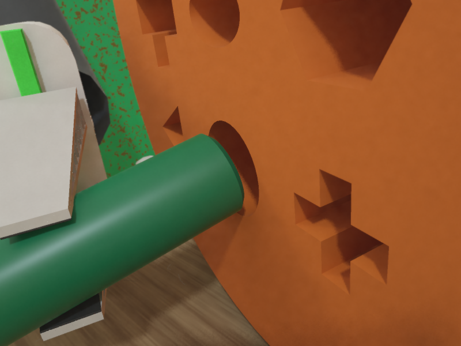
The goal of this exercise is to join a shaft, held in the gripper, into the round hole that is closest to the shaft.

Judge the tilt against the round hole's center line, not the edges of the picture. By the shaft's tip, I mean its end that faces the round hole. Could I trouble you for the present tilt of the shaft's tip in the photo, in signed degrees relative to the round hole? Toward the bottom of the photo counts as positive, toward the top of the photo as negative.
-9°

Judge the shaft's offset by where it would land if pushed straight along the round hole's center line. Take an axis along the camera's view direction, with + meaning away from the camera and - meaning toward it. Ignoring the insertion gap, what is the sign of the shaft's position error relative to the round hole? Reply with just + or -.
+

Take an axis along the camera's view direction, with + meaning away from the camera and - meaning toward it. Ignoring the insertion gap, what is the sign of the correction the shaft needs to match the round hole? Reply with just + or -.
-

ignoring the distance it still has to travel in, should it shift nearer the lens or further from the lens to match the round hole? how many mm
nearer the lens, 1.3 mm

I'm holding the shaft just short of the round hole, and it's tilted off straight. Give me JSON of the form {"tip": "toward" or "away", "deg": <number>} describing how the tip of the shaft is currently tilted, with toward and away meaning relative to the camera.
{"tip": "toward", "deg": 5}

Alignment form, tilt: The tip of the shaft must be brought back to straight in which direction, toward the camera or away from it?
The tip must be brought back 5° away from the camera.

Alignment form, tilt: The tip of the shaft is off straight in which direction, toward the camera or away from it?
The tip is off straight by 5° toward the camera.
